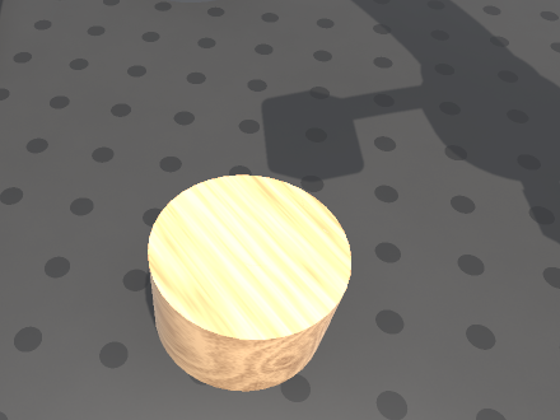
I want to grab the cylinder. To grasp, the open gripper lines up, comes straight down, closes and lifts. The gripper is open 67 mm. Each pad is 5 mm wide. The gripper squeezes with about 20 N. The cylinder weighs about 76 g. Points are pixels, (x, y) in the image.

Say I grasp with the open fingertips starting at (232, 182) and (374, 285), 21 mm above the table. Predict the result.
A finger catches its edge, and pushes it aside.
